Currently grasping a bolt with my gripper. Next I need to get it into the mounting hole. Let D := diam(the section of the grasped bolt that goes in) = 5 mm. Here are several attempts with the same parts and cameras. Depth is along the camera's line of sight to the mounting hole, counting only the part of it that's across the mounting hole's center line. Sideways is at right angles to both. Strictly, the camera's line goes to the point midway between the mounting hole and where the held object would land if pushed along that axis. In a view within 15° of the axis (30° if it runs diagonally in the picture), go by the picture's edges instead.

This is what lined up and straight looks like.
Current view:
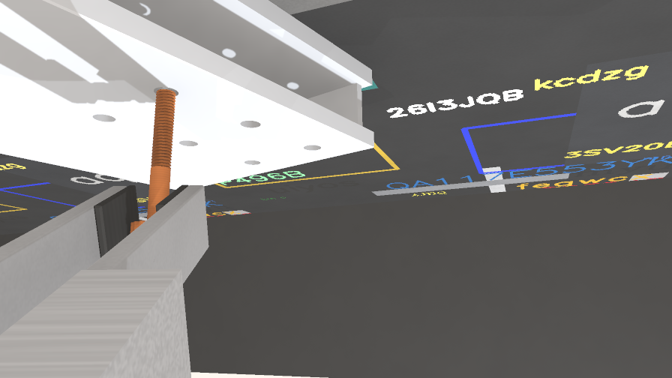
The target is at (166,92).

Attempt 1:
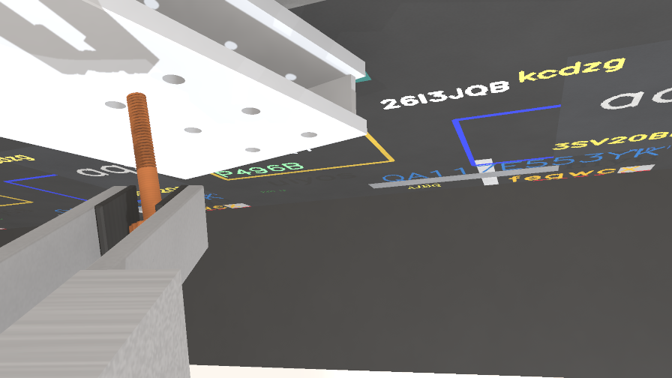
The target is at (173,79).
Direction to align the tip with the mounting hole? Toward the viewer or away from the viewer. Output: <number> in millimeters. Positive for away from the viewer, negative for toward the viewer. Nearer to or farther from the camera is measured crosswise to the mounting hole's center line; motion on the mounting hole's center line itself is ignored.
+6.6
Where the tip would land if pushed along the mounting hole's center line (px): (138,64)
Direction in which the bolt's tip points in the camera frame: [-0.23, -0.94, 0.24]

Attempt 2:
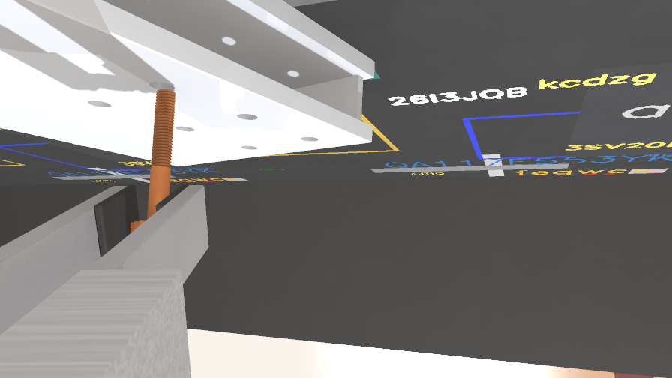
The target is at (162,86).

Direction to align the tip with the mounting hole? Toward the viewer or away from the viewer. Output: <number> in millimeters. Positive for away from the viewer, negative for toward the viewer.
-1.9
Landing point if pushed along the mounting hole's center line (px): (166,89)
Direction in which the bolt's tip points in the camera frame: [-0.01, -0.97, 0.23]
